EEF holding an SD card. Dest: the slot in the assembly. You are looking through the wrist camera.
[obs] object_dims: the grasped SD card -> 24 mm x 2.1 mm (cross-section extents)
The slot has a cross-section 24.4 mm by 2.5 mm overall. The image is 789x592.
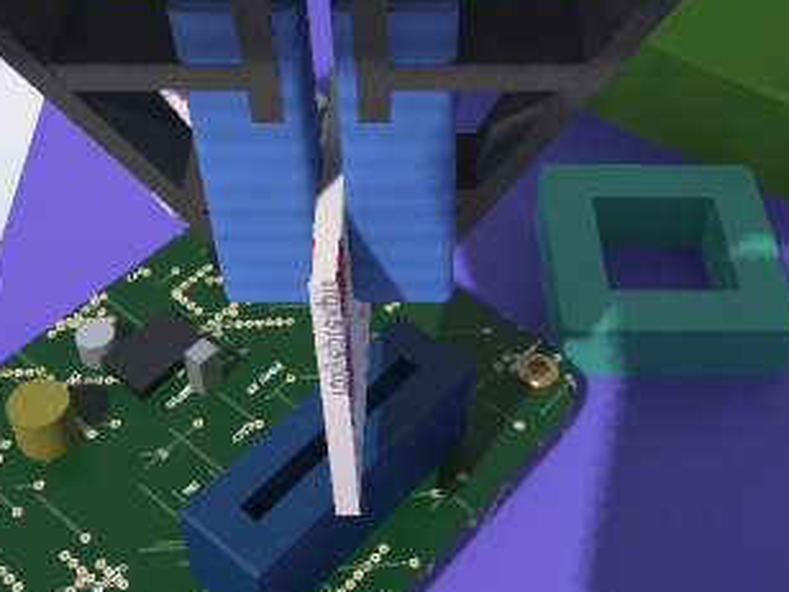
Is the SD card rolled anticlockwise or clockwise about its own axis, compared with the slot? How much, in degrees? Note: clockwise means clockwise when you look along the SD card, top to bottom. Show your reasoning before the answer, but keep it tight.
Across its bottom, its midline runs from [343, 404] to [365, 404]
Matched to the slot, that would run from [346, 398] to [362, 409]
So it's rolled about 39° anticlockwise
Answer: 39° anticlockwise
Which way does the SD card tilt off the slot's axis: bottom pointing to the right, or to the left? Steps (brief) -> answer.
Bottom at [354, 404]
30 mm back along its center line: [335, 182]
If it were straight, that would be at [351, 178]
The difference has a component of 16.7 px to the left
At about 12.82 px/mm, that's 16.7 / 12.82 = 1.3 mm
Its top leans asin(1.3 / 30) = 2° that way, so its bottom points to the right
Answer: right
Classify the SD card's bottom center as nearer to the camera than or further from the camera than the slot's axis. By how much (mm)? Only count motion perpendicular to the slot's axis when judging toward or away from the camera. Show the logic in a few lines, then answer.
Bottom at [354, 404], slot at [334, 431]
Gap along the axis ≈ 6.8 mm
Pushed straight in, it lands at [355, 444]
Its miss has a component of 13.4 px nearer to the camera
Scale that way ≈ 8.32 px/mm
Offset = 13.4 / 8.32 = 1.6 mm
Answer: 1.6 mm nearer
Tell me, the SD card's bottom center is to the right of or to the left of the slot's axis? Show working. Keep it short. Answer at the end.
Bottom at [354, 404], slot at [334, 431]
Gap along the axis ≈ 6.8 mm
Pushed straight in, it lands at [355, 444]
Its miss has a component of 20.4 px to the right
Scale that way ≈ 9.91 px/mm
Offset = 20.4 / 9.91 = 2.1 mm
Answer: right
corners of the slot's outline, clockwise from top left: [238, 505], [402, 353], [419, 365], [257, 519]
